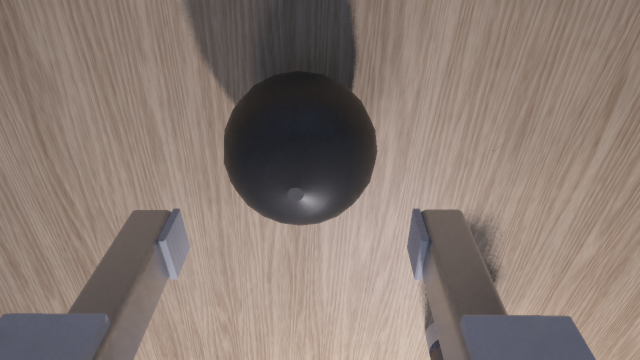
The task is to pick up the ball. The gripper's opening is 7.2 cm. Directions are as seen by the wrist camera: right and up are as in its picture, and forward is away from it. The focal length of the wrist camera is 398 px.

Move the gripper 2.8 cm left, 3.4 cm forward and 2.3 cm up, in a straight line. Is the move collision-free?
No

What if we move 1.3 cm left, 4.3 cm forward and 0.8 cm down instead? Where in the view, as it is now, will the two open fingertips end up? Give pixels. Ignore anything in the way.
[190, 234] and [357, 234]

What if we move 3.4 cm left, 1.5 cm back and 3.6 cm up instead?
[50, 109] and [301, 107]
